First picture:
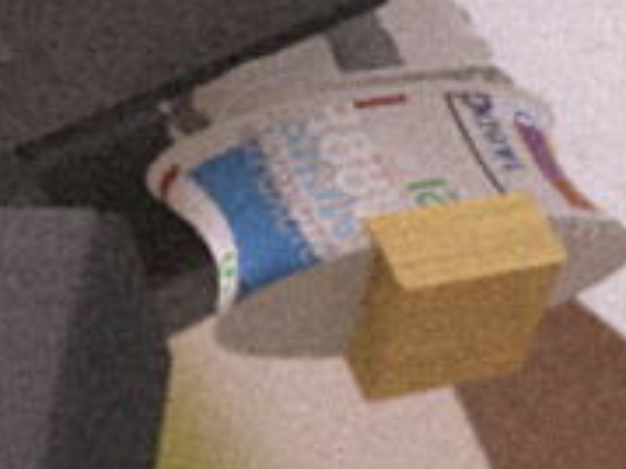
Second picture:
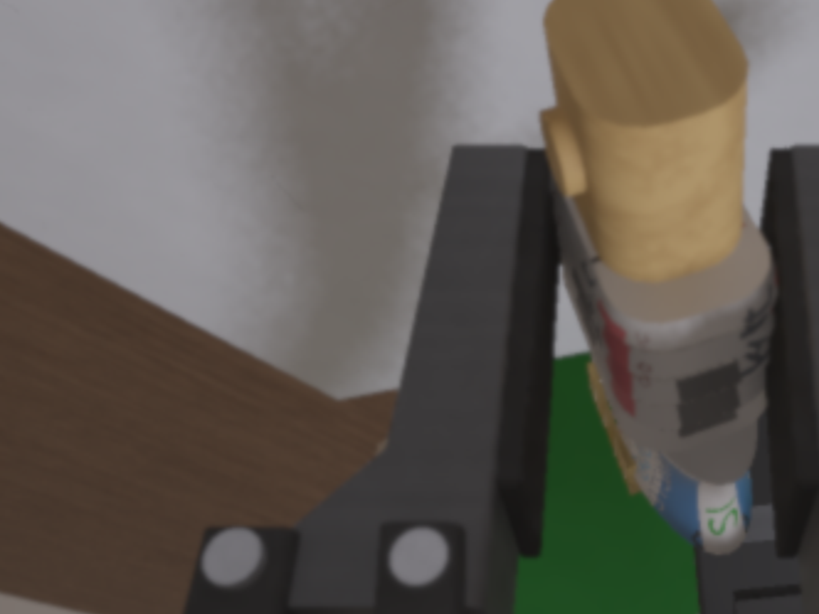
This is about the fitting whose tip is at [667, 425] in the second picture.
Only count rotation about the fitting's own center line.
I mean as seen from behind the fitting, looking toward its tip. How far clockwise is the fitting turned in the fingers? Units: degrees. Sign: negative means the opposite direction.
-20
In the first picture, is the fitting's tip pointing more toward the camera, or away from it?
Toward
